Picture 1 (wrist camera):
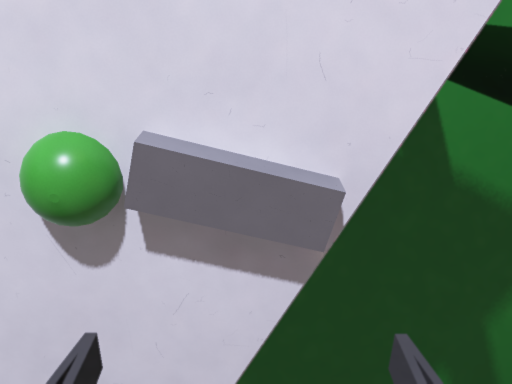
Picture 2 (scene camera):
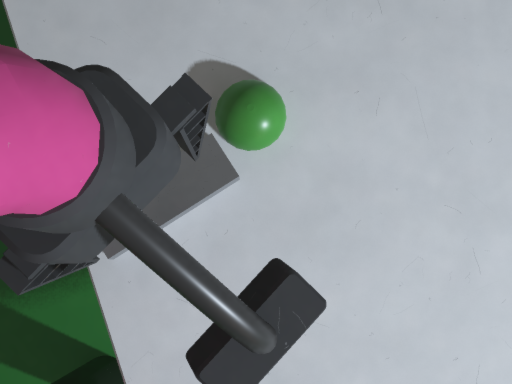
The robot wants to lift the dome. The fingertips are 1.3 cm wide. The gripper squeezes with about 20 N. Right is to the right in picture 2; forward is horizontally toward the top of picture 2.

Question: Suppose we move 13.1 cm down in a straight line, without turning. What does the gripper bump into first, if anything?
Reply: Nothing
